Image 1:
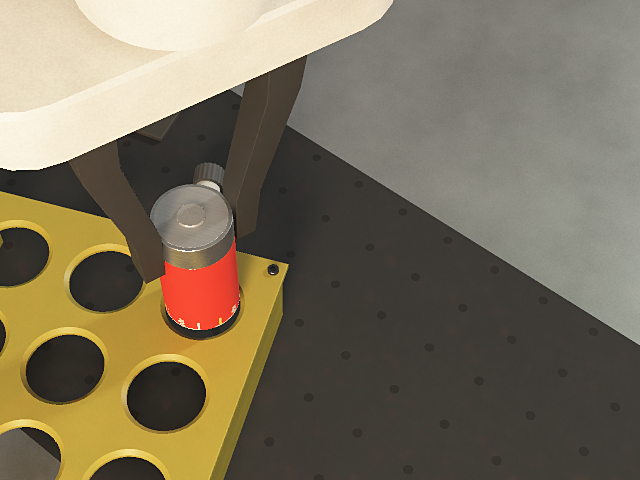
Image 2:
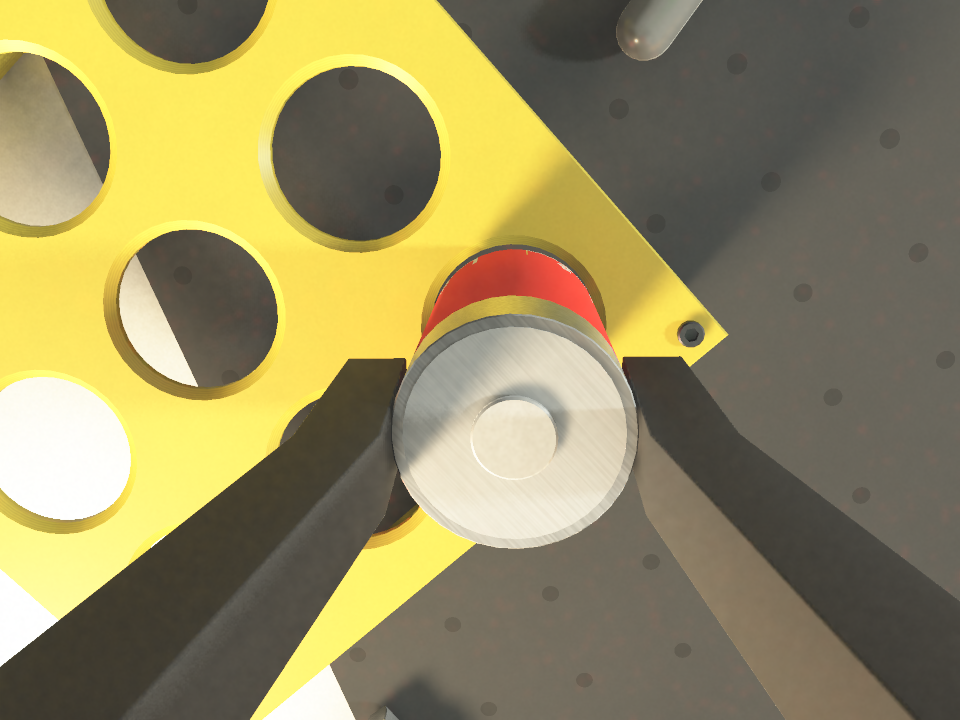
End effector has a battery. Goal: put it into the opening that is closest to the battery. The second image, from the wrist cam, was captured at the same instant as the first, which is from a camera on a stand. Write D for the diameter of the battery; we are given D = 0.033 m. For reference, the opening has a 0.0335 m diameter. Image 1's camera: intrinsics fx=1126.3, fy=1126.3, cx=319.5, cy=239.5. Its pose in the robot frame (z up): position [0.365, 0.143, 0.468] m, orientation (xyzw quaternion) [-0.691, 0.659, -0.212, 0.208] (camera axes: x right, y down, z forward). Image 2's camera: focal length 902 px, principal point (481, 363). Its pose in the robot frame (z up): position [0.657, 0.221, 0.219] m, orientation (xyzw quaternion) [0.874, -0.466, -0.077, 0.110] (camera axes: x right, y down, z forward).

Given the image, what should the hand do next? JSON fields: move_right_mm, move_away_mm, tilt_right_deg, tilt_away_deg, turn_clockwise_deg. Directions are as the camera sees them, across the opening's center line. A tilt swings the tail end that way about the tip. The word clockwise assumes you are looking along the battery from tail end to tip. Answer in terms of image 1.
{"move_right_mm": -0.1, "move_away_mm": -0.2, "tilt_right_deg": 0, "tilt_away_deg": 0, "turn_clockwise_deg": 0}
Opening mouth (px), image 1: (202, 303)
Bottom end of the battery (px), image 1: (202, 297)
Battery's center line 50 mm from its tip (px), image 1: (193, 232)
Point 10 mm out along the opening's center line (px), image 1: (201, 291)
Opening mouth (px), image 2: (513, 327)
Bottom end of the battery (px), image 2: (514, 332)
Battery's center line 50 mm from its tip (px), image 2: (514, 410)
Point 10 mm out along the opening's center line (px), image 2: (513, 339)
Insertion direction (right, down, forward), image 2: [0.03, -0.26, 0.96]
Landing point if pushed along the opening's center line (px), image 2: (514, 327)
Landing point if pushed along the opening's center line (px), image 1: (202, 303)
